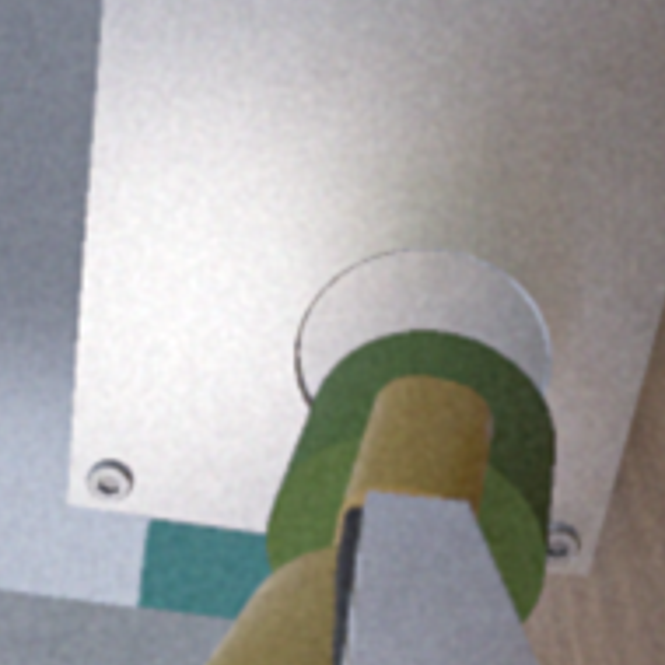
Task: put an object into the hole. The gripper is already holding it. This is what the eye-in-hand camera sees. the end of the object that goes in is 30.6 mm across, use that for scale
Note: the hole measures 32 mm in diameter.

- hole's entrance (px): (422,363)
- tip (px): (433,433)
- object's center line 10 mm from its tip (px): (422,479)
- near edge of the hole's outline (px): (423,252)
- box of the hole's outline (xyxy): [298, 252, 546, 465]
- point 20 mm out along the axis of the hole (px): (420,454)
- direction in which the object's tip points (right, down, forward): [0.13, -0.42, 0.90]
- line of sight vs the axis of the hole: 32°
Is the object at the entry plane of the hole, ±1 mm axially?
no
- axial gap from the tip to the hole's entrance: 10 mm
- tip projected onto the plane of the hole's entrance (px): (433,386)
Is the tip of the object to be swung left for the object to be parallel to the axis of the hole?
yes
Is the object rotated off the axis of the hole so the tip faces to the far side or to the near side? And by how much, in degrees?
far side, 1°
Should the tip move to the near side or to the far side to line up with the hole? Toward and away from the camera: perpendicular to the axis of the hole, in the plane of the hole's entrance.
near side
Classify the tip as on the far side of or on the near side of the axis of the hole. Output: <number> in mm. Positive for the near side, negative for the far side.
-4
